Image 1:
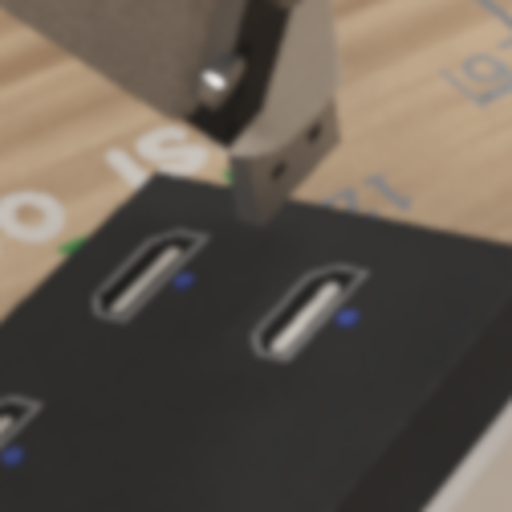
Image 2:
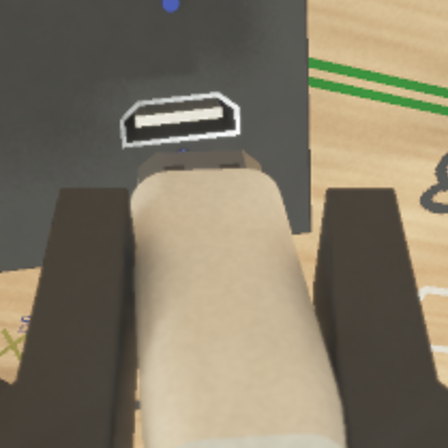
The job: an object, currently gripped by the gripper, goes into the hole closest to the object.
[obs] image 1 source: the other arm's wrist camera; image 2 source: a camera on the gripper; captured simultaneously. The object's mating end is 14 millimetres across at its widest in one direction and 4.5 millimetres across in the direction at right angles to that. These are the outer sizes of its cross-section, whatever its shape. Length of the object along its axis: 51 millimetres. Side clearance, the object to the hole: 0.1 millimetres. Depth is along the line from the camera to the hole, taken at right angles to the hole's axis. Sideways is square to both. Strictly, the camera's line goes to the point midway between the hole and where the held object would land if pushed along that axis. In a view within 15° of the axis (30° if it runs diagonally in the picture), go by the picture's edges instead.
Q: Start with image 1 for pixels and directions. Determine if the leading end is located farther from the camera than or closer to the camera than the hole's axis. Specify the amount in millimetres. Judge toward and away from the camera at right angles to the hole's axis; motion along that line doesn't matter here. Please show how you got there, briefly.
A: Image 1: leading end at x=283, y=179, hole at x=304, y=310
Image 2: leading end at x=199, y=167, hole at x=180, y=119
Let g be the gap along the axis, d the offset away from image 1's camera, and s the offset to the right in image 1
s ≈ 0.6 mm
In image 1 it looks 12.6 mm out along the axis: 0.82 g + 0.57 d = 12.6
In image 2 it looks -0.2 mm across the axis (right is positive): 0.93 d + 0.37 s = -0.2
Solving: g = 15.7 mm, d = -0.5 mm
=> closer, 0.5 mm

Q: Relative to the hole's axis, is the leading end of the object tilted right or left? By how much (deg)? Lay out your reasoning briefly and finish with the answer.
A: Leading end at x=283, y=179
10 mm back along its center line: x=270, y=98
If it were straight, that would be at x=264, y=91
The difference has a component of 4.2 px right
At about 10.45 px/mm, that's 4.2 / 10.45 = 0.4 mm
Its tail end leans asin(0.4 / 10) = 2° that way, so its leading end points left
=> left, 2°

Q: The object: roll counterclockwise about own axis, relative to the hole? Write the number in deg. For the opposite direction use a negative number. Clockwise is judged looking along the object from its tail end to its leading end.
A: -3

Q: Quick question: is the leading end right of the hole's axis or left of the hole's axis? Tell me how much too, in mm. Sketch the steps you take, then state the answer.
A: Leading end at x=283, y=179, hole at x=304, y=310
Gap along the axis ≈ 15.6 mm
Pushed straight in, it lands at x=311, y=311
Its miss has a component of 6.3 px right
Scale that way ≈ 10.06 px/mm
Offset = 6.3 / 10.06 = 0.6 mm
=> right, 0.6 mm

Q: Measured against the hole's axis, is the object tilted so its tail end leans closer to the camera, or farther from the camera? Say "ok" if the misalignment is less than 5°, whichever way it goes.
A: closer

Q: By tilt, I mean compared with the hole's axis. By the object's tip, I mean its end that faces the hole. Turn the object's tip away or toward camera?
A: toward
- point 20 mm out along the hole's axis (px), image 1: x=268, y=139
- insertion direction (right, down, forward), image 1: [0.18, 0.90, 0.41]
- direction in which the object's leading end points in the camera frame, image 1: [0.12, 0.84, 0.53]
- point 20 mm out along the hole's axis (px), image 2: x=204, y=175
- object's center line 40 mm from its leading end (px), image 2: x=236, y=390
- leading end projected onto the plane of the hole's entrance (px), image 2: x=180, y=124

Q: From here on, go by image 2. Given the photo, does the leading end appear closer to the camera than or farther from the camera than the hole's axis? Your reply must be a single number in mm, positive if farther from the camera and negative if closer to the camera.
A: 0.8

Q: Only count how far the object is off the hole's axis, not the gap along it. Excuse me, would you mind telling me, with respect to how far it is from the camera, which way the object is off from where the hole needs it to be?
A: Too far from the camera
